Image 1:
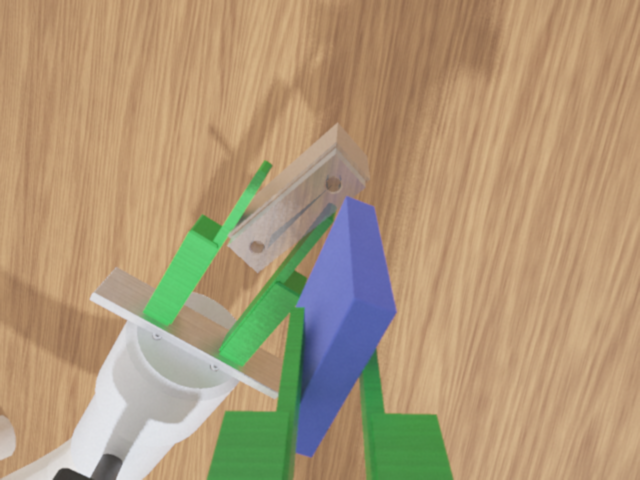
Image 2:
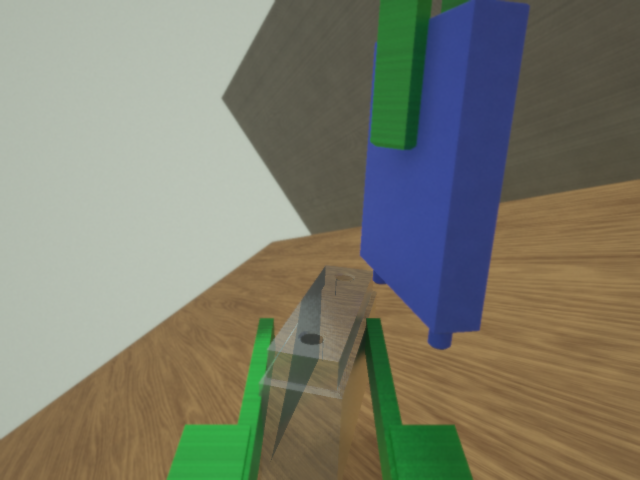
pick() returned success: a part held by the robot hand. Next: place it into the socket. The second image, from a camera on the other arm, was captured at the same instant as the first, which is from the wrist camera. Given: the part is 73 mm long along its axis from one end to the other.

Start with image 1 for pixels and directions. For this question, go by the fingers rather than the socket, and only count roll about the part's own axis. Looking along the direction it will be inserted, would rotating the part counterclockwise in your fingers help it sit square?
Yes
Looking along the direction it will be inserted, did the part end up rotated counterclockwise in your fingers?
No
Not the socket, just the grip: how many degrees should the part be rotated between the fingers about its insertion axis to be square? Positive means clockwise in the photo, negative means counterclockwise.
-22°
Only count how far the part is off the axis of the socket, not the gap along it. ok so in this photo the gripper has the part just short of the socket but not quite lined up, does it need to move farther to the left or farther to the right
farther to the left
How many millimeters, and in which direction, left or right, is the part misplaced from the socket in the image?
17.0 mm, right
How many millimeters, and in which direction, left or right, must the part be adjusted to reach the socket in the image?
17.0 mm, left
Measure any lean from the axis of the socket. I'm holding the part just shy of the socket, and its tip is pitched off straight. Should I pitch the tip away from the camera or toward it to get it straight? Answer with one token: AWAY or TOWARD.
TOWARD
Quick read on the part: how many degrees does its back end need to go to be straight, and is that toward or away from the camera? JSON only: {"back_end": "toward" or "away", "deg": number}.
{"back_end": "away", "deg": 2}
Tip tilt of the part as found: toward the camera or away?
As found, the tip is tilted 2° away from the camera.
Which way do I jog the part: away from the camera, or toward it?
toward
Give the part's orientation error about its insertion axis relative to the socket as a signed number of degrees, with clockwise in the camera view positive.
-26°
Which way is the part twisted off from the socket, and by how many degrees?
Counterclockwise, 26°
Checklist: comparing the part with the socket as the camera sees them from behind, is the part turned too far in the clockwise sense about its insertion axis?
No
